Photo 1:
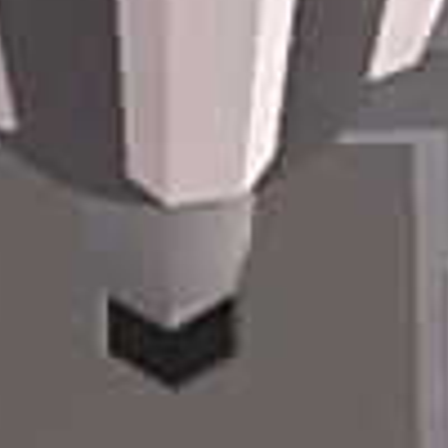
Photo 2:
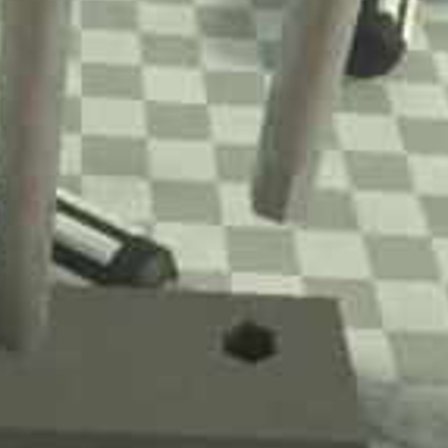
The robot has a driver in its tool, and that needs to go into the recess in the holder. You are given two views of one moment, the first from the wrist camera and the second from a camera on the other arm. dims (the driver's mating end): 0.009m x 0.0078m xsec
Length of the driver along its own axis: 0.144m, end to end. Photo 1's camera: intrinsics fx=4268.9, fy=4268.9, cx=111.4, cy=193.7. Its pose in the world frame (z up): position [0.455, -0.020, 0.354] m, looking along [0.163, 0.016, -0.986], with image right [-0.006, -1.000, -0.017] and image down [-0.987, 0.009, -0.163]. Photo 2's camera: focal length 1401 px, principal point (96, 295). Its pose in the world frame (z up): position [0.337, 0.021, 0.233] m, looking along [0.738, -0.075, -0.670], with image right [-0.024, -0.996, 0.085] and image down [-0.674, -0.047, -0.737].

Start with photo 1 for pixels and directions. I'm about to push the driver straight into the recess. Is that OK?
Yes. It's lined up and straight, so slide it straight in.

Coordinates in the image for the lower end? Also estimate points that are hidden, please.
(169, 253)

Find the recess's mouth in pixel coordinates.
(170, 315)

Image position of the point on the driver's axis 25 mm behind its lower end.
(168, 180)

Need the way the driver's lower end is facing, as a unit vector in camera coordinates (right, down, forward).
[0.01, 0.17, 0.99]

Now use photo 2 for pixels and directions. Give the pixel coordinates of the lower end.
(277, 207)

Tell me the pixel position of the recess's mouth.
(248, 340)

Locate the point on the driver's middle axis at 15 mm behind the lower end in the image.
(297, 121)

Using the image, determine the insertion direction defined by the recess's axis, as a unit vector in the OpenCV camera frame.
[-0.09, 0.74, 0.67]

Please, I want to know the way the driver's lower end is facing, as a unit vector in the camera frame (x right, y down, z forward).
[-0.09, 0.74, 0.67]

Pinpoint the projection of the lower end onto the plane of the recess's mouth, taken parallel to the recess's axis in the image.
(248, 340)

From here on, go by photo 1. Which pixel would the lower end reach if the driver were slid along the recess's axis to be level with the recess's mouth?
(170, 315)
